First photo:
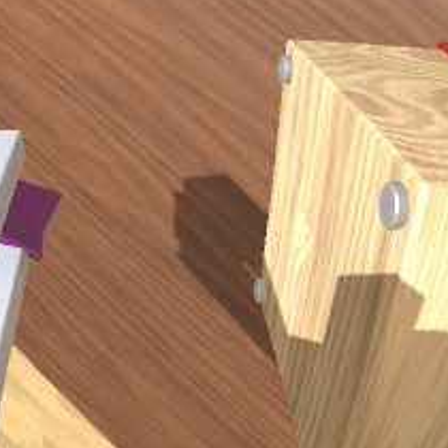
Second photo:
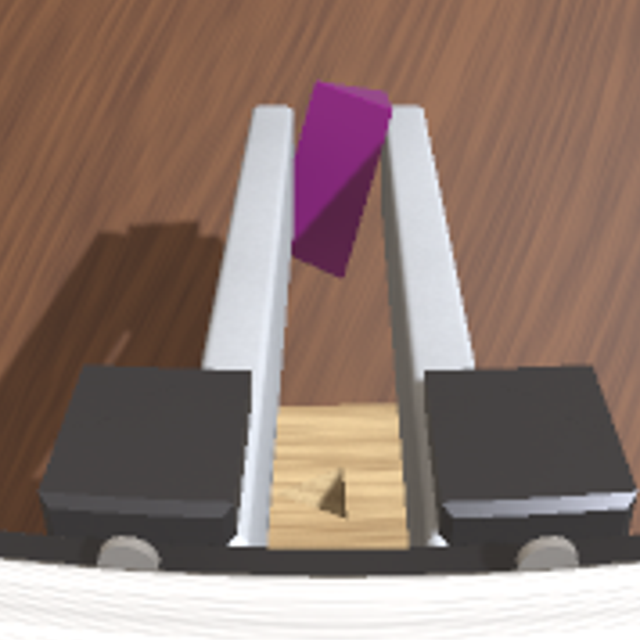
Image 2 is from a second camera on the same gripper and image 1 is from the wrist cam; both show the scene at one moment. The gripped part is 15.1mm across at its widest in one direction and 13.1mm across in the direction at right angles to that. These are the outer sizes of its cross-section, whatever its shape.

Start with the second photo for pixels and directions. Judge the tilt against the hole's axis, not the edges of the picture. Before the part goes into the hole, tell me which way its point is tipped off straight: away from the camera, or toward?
Toward
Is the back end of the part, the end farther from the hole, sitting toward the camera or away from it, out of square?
Away from it
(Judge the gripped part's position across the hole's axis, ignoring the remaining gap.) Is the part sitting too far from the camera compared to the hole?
Yes
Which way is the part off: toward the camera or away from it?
Away from the camera, 4.2 mm.
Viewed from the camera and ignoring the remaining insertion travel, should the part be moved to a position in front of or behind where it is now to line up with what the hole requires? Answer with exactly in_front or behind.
in_front
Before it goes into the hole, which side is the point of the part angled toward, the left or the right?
It's angled toward the left.
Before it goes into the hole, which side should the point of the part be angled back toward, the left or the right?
It should be angled back toward the right.
